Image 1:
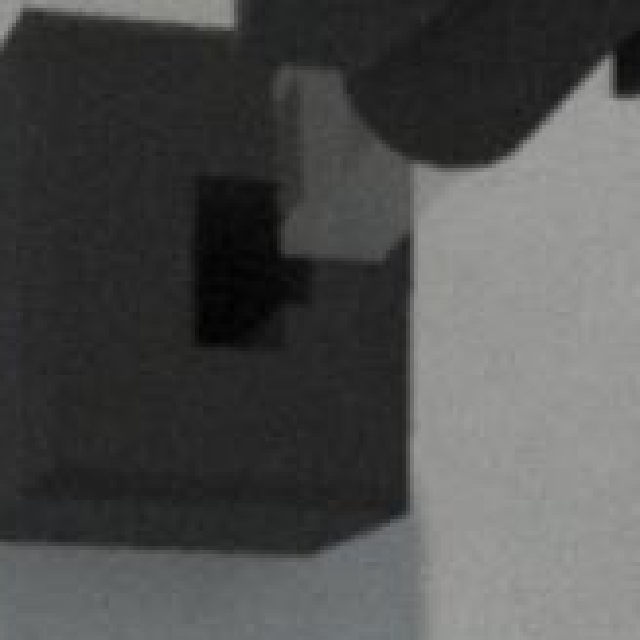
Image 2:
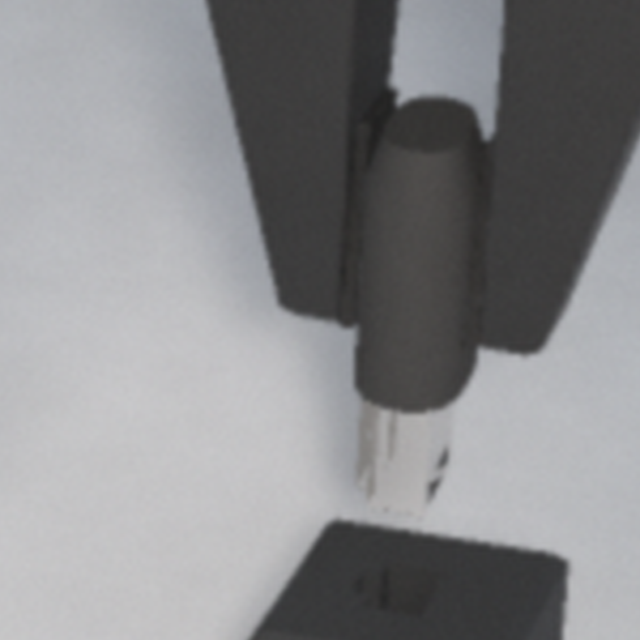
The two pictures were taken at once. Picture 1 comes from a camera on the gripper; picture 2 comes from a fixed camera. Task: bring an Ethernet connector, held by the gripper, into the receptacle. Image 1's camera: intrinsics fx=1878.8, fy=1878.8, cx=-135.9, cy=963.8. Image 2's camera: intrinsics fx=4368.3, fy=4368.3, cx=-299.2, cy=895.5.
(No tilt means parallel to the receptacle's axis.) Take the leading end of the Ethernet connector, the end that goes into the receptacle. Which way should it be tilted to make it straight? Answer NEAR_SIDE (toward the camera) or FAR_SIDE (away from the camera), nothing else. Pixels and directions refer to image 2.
NEAR_SIDE

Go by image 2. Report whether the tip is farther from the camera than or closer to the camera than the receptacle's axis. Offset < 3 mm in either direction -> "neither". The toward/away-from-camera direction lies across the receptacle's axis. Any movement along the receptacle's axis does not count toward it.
neither
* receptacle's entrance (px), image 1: (240, 263)
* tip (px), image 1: (326, 172)
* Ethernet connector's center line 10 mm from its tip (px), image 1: (396, 82)
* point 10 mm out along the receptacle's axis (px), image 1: (301, 211)
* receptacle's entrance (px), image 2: (404, 588)
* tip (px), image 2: (408, 486)
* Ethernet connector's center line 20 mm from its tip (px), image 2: (417, 337)
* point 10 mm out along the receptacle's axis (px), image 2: (409, 511)
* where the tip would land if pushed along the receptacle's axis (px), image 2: (402, 593)
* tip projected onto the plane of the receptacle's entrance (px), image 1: (240, 246)

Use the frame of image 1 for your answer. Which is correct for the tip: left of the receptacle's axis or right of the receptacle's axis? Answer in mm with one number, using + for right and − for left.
0.0
